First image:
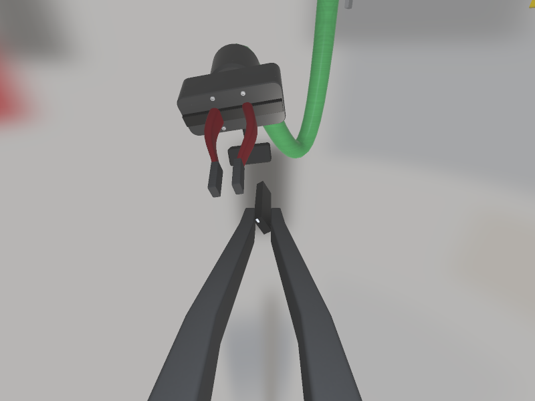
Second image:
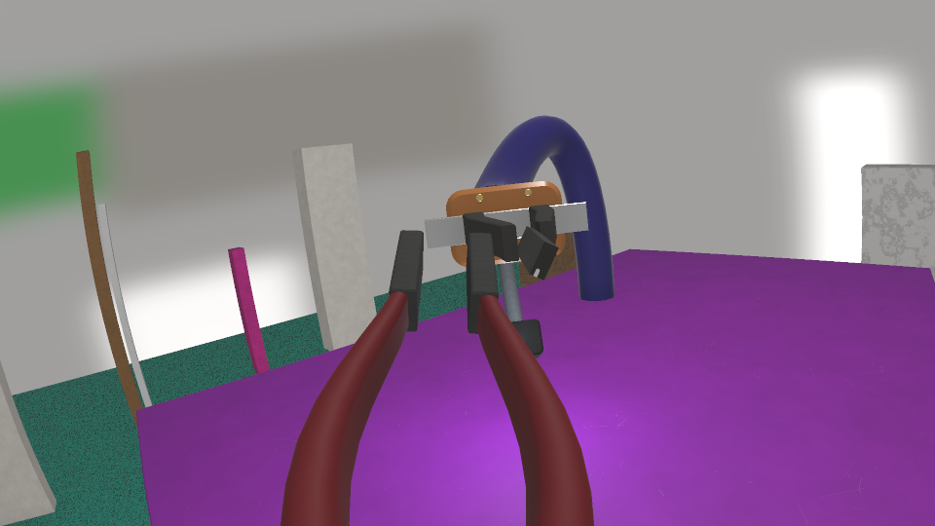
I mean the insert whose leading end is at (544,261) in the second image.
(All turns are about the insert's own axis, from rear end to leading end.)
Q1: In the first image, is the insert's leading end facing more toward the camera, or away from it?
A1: away
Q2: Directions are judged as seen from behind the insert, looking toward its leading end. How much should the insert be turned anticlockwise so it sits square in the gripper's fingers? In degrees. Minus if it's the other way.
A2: -30
